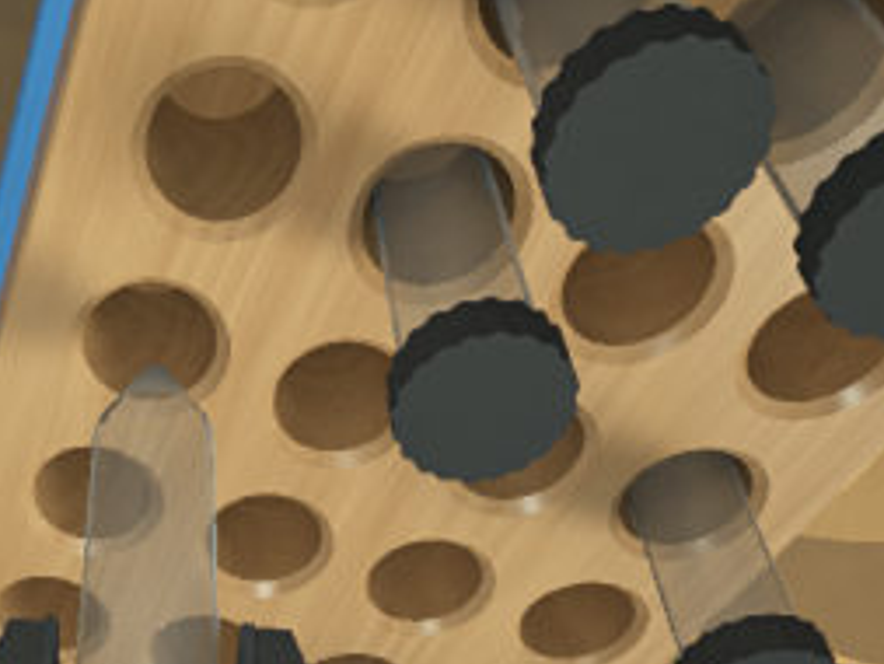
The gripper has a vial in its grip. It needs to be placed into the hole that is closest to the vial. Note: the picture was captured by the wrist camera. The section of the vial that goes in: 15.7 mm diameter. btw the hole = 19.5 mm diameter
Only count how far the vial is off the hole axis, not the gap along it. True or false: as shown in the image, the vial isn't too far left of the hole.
True

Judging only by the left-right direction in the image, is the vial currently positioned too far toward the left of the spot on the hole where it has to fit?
No

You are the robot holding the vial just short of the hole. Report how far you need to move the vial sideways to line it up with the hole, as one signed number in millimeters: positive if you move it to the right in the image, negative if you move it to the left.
-1.1 mm

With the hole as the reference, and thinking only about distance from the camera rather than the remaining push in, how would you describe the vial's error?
Closer to the camera than the target

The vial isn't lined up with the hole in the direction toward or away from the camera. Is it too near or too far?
Too near

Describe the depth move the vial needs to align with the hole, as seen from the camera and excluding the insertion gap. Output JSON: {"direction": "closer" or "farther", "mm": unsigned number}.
{"direction": "farther", "mm": 1.2}
